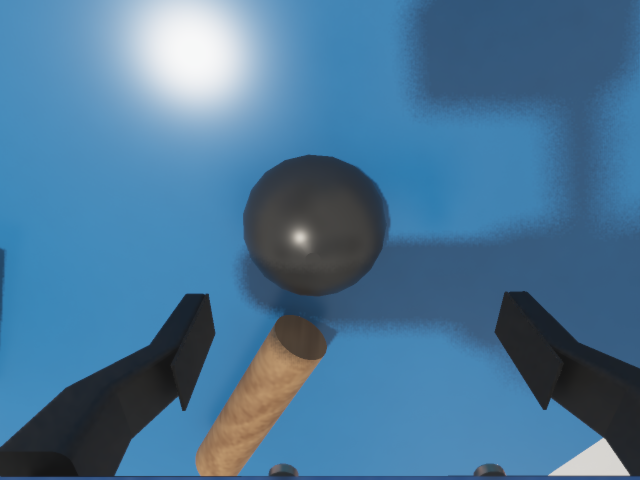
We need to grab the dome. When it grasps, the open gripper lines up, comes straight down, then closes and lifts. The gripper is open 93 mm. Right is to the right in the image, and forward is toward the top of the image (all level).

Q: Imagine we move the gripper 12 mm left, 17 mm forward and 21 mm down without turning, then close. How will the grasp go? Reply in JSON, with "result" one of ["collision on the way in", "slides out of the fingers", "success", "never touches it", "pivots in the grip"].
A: {"result": "slides out of the fingers"}
